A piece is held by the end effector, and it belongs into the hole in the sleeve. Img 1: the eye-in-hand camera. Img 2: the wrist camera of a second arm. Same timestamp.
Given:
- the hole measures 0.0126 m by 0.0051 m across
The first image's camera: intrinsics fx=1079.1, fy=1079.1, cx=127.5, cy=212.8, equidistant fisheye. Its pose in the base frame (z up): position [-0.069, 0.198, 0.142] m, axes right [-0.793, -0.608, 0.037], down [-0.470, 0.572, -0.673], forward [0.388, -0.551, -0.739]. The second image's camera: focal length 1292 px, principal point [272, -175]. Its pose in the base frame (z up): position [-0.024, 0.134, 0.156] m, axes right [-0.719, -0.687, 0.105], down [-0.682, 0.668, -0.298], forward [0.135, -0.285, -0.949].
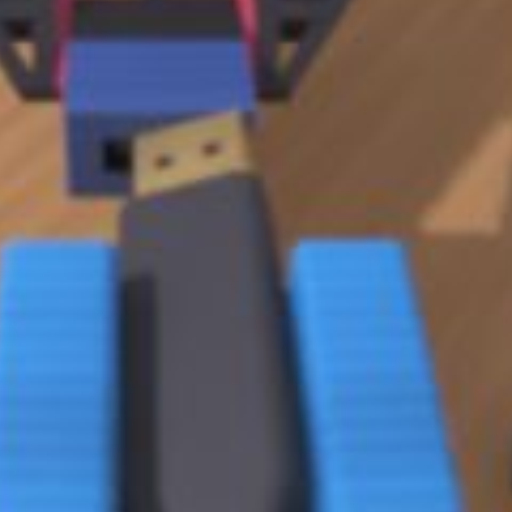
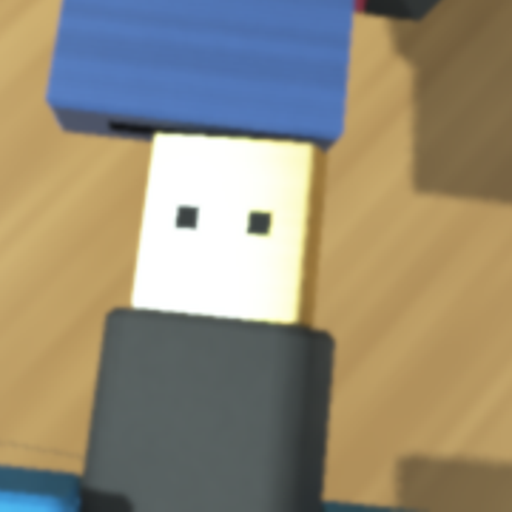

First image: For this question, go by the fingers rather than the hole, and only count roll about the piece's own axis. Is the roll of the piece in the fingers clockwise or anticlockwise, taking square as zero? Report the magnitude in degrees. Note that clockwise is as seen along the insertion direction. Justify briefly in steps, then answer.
Across its leading end, its midline runs from [140, 151] to [244, 122]
Square in the fingers, that would run from [137, 136] to [246, 137]
So it's rolled about 20° anticlockwise
Answer: anticlockwise, 20°
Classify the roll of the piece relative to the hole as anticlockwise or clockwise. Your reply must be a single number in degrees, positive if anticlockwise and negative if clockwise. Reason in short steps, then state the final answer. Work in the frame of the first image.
Across its leading end, its midline runs from [140, 151] to [244, 122]
Matched to the hole, that would run from [137, 136] to [246, 137]
So it's rolled about 20° anticlockwise
Answer: 20
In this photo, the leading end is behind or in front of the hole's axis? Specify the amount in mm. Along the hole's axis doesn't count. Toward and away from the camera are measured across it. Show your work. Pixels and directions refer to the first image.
The first image: leading end at [191, 136], hole at [158, 156]
The second image: leading end at [241, 142], hole at [192, 135]
Let g be the gap along the axis, d the offset away from the first image's camera, and s the offset to the right in the first image
s ≈ 3.8 mm
In the first image it looks -2.1 mm out along the axis: 0.66 g + 0.75 d - 0.02 s = -2.1
In the second image it looks 0.1 mm out along the axis: 0.99 g + 0.14 d - 0.01 s = 0.1
Solving: g = 0.6 mm, d = -3.2 mm
Answer: in front, 3.2 mm
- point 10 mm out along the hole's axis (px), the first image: [160, 219]
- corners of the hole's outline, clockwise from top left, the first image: [101, 139], [215, 139], [213, 173], [102, 173]
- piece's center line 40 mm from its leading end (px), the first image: [211, 442]
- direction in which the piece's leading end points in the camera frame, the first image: [0.00, -0.69, 0.72]
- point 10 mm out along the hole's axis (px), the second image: [174, 276]
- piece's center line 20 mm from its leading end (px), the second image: [207, 447]
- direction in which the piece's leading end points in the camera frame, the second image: [0.10, -0.92, 0.37]
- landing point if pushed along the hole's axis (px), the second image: [242, 135]
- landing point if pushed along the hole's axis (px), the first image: [191, 133]
